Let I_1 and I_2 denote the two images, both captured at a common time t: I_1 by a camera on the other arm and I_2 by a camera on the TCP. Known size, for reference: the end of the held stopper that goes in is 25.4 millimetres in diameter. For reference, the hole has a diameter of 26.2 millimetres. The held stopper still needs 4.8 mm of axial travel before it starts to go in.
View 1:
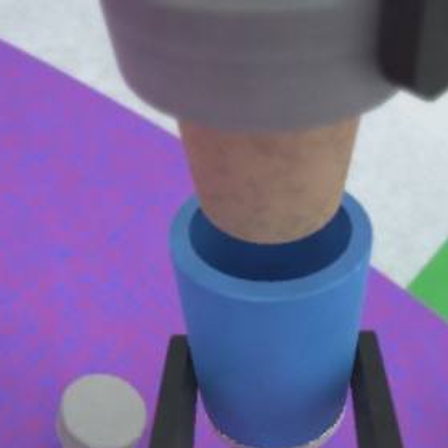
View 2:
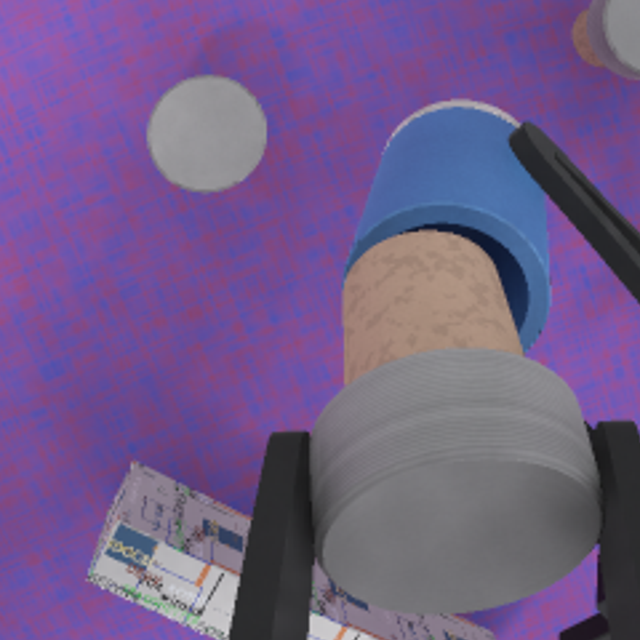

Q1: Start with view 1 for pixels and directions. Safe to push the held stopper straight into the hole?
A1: Not yet. Tilt the held stopper's rear end 16.3° farther from the camera, pivoting on its tip. Move the held stopper 5 mm closer to the camera. Then guide it straight in.
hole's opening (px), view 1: (270, 224)
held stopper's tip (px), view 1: (270, 182)
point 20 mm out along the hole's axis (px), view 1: (267, 113)
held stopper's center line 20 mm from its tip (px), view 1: (268, 90)
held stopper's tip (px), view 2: (421, 292)
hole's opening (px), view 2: (445, 297)
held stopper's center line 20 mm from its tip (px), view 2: (437, 389)
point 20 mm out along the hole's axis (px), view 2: (435, 370)
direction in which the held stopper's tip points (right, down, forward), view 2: [-0.10, -0.81, 0.57]
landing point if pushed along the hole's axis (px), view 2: (424, 277)
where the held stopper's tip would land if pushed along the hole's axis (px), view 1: (270, 206)
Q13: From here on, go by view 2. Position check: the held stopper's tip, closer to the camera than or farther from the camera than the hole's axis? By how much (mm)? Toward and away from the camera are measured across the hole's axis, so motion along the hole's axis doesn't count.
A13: 3 mm closer
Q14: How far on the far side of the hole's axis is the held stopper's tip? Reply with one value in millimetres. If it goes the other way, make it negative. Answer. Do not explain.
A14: -3
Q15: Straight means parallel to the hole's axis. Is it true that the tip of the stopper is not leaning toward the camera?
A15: No
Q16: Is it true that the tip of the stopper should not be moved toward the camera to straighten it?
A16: Yes
